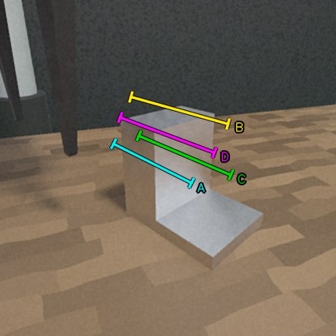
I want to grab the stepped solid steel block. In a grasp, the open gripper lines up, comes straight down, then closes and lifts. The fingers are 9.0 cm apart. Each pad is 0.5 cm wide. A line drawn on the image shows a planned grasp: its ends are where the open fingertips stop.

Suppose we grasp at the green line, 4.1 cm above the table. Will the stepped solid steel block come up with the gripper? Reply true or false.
true
